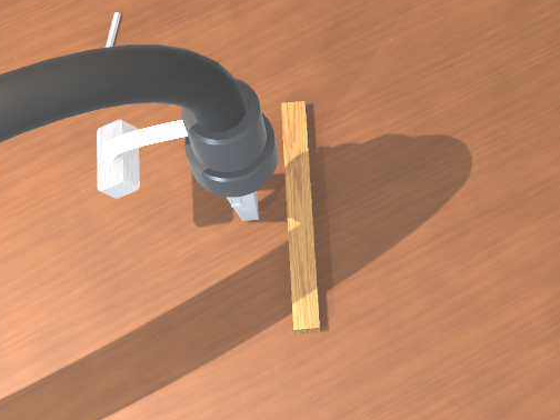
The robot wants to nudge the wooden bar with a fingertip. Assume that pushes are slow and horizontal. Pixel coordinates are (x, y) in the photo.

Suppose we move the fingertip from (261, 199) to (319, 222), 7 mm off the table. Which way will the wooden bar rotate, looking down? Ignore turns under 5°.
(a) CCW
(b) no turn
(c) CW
b
